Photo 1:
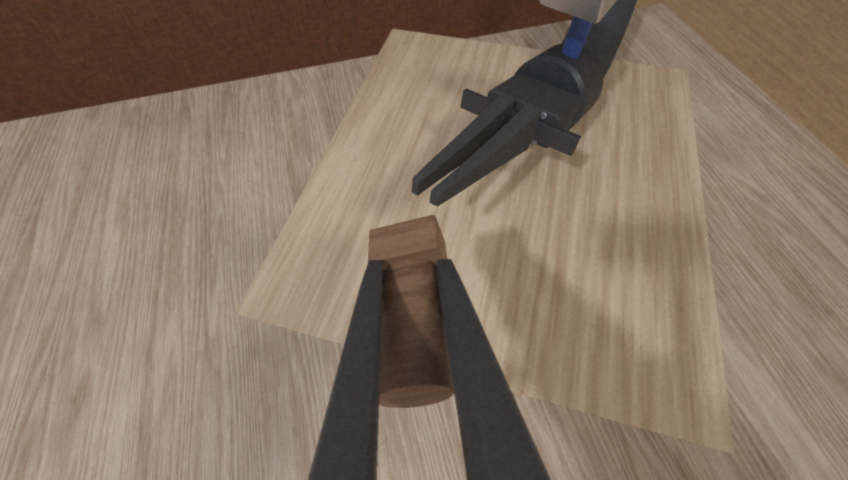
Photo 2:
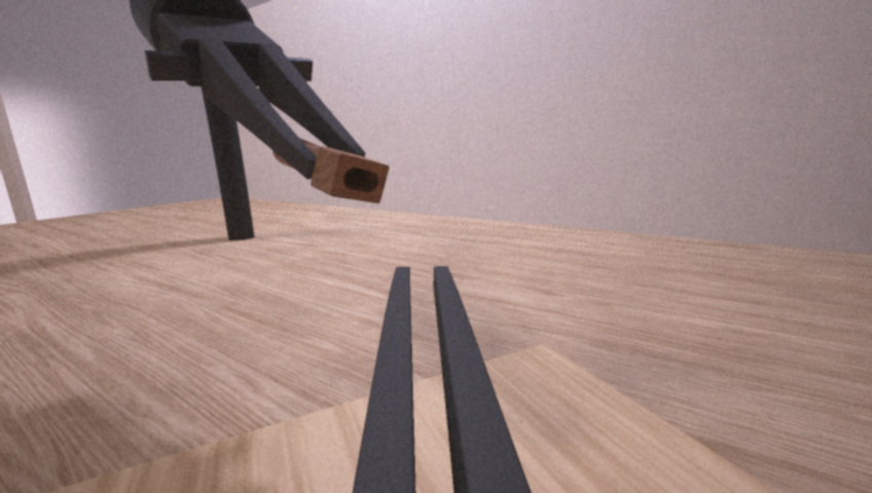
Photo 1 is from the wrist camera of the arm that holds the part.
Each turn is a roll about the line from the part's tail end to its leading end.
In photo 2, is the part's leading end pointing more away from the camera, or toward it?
Toward

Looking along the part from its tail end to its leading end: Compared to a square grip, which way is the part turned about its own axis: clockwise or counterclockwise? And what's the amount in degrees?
19 deg counterclockwise

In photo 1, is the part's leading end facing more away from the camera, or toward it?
Away

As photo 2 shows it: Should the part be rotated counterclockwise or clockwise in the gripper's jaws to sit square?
Counterclockwise

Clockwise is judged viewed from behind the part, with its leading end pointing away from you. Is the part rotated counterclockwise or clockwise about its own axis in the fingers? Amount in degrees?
19 deg counterclockwise

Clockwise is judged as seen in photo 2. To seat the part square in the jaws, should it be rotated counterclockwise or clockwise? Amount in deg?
19 deg counterclockwise
